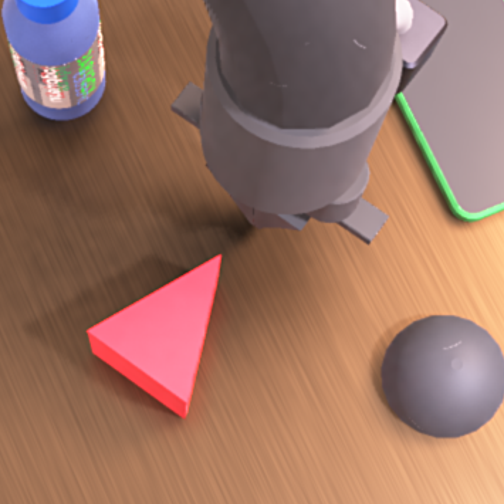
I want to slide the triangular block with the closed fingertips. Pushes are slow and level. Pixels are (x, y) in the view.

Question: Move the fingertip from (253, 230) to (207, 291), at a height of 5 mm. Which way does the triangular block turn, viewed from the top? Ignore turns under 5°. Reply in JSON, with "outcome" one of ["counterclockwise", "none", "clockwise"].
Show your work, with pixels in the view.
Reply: In the view, it goes mostly down.
The center of mass is at (165, 340). Projected to the push's height, it's at (164, 348).
The push's line passes through the center of mass.
Pushing down, through the center of mass, slides it with almost no turn.
Answer: {"outcome": "none"}
